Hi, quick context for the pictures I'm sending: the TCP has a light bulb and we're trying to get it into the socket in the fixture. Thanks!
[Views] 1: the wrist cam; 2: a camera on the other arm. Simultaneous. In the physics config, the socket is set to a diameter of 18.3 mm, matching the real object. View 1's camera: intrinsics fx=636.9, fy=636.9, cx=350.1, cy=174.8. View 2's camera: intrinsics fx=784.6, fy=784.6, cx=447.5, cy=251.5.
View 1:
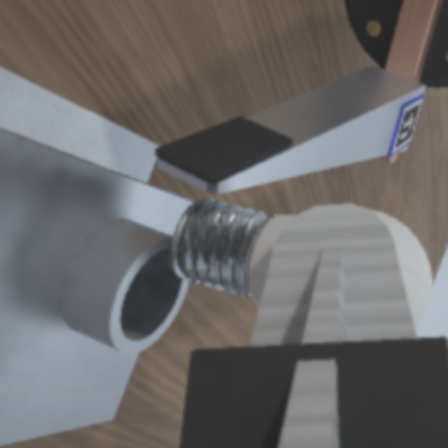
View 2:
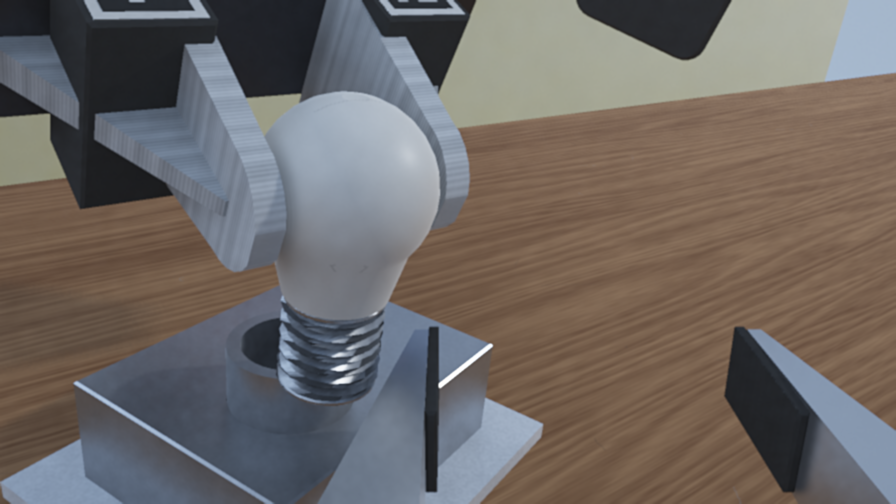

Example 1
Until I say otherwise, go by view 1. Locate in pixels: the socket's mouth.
[153, 294]
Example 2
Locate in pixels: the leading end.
[193, 237]
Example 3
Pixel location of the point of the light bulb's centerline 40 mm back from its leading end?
[382, 290]
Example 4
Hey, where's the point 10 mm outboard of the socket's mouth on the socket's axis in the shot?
[197, 313]
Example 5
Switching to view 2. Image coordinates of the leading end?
[326, 376]
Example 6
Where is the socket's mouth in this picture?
[292, 342]
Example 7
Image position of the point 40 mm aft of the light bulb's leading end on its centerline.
[350, 154]
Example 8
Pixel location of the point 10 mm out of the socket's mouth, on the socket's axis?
[293, 293]
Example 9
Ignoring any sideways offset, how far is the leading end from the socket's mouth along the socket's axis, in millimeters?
0.7 mm
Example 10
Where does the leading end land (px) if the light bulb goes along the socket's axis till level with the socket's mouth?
[326, 380]
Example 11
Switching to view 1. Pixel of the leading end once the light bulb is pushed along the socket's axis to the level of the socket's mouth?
[190, 236]
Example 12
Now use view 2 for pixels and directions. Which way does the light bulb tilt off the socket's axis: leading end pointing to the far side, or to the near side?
Far side
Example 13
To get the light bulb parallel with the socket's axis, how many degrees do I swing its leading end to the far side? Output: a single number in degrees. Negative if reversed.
-3
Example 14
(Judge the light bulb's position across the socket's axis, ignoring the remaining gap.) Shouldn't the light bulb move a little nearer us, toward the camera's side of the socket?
No
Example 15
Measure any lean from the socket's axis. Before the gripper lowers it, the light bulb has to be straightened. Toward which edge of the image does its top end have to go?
Left
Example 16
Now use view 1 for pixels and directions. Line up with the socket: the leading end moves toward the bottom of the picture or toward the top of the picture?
Down
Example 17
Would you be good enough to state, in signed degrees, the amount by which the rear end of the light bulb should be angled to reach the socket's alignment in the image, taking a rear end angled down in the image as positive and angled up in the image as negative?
+4°
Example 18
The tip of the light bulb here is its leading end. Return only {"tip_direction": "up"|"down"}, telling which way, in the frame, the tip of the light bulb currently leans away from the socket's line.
{"tip_direction": "down"}
